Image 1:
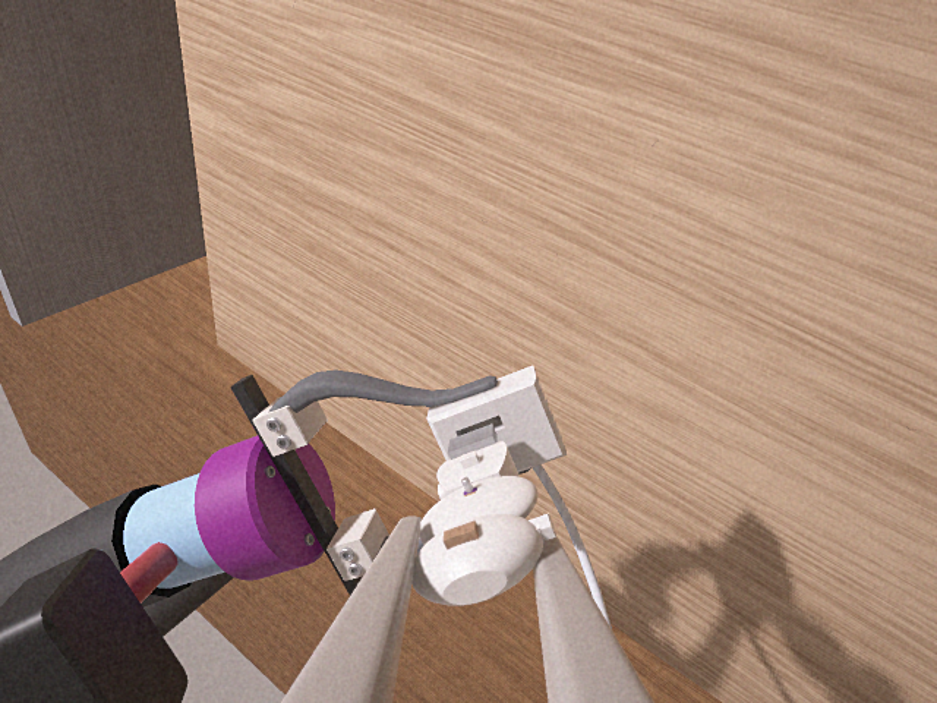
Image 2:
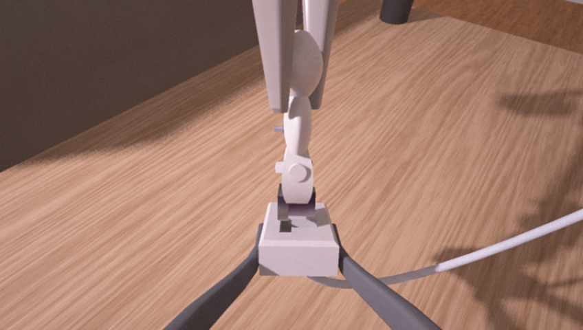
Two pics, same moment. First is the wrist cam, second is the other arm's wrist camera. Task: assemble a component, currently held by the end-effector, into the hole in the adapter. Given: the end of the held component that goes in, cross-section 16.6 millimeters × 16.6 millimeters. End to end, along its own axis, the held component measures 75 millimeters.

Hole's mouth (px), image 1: (486, 443)
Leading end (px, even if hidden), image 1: (479, 450)
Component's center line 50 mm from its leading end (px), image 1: (476, 528)
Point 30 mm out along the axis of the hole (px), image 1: (486, 483)
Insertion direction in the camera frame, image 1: [0.02, -0.28, 0.96]
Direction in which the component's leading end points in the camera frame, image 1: [0.03, -0.28, 0.96]
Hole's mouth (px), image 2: (298, 223)
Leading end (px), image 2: (296, 212)
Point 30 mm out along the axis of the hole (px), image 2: (299, 162)
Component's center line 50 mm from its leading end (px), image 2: (298, 101)
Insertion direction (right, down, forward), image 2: [-0.01, 0.97, 0.26]
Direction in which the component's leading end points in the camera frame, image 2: [-0.01, 0.96, 0.26]
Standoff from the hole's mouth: 6.3 mm
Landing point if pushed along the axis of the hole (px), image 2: (296, 225)
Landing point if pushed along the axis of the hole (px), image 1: (479, 442)

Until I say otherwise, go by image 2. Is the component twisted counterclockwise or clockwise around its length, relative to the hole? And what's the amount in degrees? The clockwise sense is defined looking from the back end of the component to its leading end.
0°

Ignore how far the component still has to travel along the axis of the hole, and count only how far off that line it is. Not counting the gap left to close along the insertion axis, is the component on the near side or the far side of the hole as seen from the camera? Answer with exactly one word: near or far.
near
